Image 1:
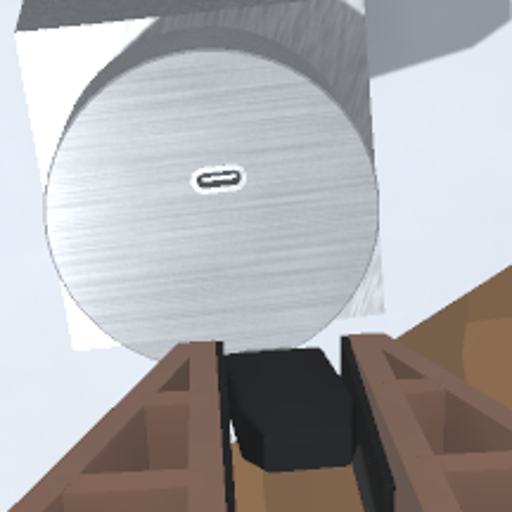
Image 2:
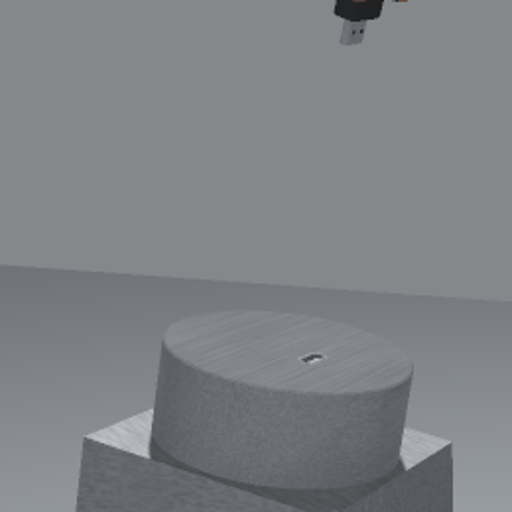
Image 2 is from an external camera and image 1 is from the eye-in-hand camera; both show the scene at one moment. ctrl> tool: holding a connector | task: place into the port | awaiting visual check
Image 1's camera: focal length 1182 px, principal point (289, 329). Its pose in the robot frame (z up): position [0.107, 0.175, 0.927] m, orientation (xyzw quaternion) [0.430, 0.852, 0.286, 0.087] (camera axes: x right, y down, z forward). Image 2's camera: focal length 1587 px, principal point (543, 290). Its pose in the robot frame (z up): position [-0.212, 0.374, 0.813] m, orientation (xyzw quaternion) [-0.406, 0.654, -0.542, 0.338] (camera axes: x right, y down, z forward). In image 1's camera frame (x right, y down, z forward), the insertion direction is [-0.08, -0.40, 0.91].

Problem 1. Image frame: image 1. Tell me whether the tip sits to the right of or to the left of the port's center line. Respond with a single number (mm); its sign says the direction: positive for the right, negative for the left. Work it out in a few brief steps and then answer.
Tip at (265, 357), port at (219, 179)
Gap along the axis ≈ 85.3 mm
Pushed straight in, it lands at (238, 177)
Its miss has a component of 19.4 px to the right
Scale that way ≈ 5.04 px/mm
Offset = 19.4 / 5.04 = 3.8 mm
So: +3.8
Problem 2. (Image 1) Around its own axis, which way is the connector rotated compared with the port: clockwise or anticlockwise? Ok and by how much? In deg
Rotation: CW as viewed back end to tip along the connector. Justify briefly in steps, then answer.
Across its tip, its midline runs from (234, 359) to (295, 354)
Matched to the port, that would run from (234, 361) to (295, 352)
So it's rolled about 4° clockwise
So: clockwise, 4°
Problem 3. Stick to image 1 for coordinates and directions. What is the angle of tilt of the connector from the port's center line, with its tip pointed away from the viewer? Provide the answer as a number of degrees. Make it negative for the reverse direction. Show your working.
Tip at (265, 357)
30 mm back along its center line: (302, 437)
If it were straight, that would be at (282, 471)
The difference has a component of 30.1 px toward the viewer
At about 8.0 px/mm, that's 30.1 / 8.0 = 3.8 mm
Its back end leans asin(3.8 / 30) = 7° that way, so its tip points away from the viewer
So: +7
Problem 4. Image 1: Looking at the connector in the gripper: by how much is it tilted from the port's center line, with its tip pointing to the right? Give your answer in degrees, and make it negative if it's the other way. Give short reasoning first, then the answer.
Tip at (265, 357)
30 mm back along its center line: (302, 437)
If it were straight, that would be at (282, 471)
The difference has a component of 24.0 px to the right
At about 9.17 px/mm, that's 24.0 / 9.17 = 2.6 mm
Its back end leans asin(2.6 / 30) = 5° that way, so its tip points to the left
So: -5
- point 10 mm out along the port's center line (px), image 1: (220, 193)
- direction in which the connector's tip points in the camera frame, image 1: [-0.15, -0.27, 0.95]
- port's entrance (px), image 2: (312, 358)
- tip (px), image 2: (350, 43)
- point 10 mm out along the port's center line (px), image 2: (317, 322)
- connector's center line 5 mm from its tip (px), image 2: (354, 24)
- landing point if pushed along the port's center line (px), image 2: (304, 361)
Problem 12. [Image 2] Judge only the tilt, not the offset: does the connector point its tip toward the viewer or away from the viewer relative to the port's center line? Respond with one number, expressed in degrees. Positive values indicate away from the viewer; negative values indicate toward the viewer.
+8
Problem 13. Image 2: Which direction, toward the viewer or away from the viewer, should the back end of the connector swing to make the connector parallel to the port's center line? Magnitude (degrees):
away, 8°
